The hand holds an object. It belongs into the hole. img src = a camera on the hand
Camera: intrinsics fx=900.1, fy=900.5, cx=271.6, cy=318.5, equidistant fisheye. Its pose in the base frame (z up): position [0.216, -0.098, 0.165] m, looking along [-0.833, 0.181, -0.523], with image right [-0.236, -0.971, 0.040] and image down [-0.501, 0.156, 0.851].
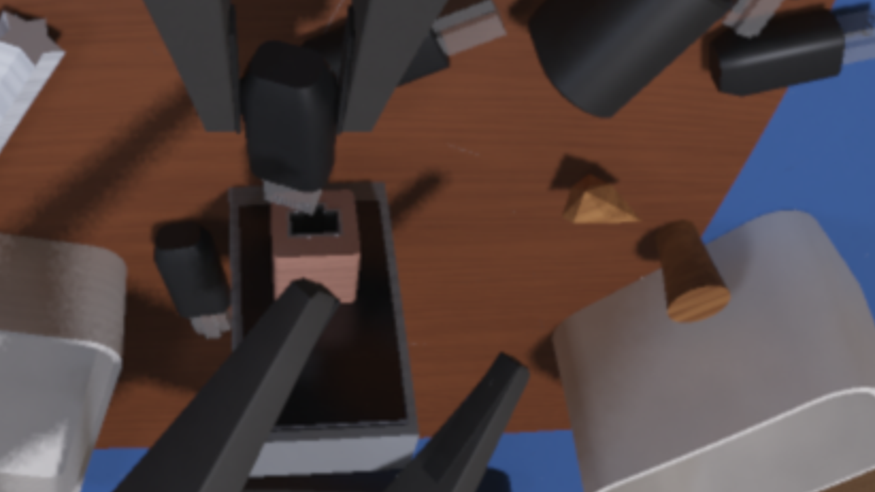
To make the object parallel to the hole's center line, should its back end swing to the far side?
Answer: Yes
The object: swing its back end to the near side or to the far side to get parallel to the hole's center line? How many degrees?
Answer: Far side, 10.1°
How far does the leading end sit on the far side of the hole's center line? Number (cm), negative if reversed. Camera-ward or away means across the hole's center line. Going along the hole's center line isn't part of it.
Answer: -0.02
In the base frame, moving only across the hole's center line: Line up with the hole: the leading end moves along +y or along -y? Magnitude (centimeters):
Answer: -y, 0.50 cm
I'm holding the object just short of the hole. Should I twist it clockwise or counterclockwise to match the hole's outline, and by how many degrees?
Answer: Counterclockwise, 23.7 degrees.
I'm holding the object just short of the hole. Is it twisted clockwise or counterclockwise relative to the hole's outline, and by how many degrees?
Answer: Clockwise, 23.7 degrees.
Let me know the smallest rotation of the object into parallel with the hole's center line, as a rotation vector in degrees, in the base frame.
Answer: [2, 10, -2]
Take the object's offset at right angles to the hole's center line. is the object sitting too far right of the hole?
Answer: no
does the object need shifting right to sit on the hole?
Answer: yes
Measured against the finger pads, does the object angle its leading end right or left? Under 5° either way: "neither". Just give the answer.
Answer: neither
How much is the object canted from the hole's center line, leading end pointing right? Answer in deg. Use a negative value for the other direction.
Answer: 1.2
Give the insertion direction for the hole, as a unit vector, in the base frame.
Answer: [-0.98, 0.22, 0.00]
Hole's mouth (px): (314, 222)
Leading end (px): (293, 196)
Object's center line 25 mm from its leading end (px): (290, 137)
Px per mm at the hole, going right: 4.1
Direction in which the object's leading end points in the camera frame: [0.05, 0.37, 0.93]
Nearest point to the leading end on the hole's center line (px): (315, 195)
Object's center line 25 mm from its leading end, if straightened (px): (293, 121)
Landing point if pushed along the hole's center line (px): (293, 223)
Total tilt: 10.2°
